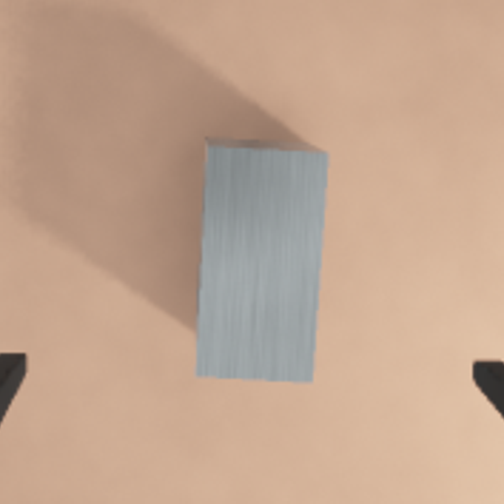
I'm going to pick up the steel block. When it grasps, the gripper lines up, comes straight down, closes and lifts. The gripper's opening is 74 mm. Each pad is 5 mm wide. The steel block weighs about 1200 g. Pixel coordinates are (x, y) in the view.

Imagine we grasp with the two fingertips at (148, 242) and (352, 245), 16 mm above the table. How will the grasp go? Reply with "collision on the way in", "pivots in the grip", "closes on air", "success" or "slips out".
success
